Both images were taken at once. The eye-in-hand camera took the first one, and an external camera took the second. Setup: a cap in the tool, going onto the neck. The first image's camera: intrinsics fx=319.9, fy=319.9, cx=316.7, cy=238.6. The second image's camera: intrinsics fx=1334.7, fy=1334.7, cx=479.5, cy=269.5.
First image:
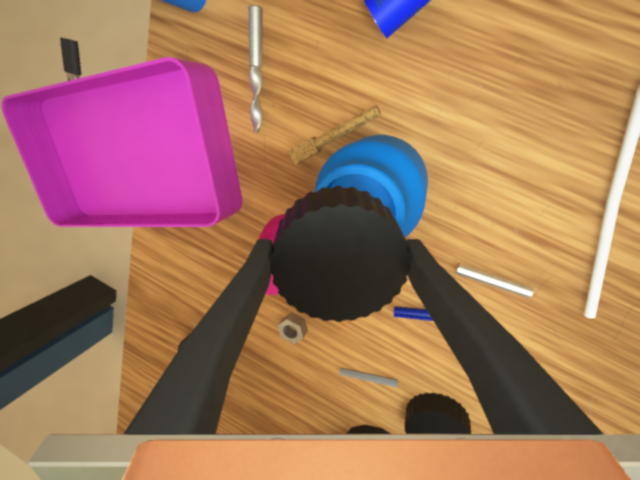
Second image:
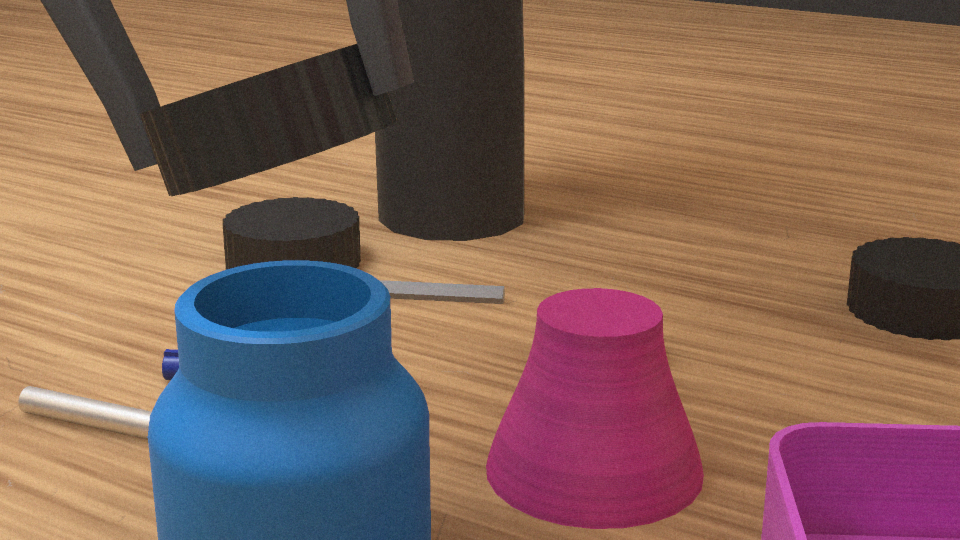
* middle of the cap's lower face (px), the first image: (337, 244)
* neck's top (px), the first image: (355, 213)
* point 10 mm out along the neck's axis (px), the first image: (351, 218)
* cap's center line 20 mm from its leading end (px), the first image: (339, 268)
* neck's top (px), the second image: (283, 296)
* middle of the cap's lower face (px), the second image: (284, 157)
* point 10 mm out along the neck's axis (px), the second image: (281, 260)
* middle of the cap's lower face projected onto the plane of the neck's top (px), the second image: (291, 289)
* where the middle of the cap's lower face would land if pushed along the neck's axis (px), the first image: (354, 221)
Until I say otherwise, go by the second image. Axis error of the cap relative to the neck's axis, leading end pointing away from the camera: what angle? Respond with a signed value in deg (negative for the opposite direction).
-13
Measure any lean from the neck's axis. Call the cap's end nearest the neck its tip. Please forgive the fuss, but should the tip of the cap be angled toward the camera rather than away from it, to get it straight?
No
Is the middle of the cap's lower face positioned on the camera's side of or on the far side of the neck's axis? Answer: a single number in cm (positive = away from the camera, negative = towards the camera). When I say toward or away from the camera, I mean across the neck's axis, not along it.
0.45
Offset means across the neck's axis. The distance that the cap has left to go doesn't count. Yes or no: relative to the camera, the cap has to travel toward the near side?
Yes
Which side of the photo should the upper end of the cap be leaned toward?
The right.
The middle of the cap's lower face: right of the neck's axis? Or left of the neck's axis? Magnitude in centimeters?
right, 0.22 cm
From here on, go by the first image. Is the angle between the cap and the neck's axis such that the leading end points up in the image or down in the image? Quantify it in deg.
up, 7°
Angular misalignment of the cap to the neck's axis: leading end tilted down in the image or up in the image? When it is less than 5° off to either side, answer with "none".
up
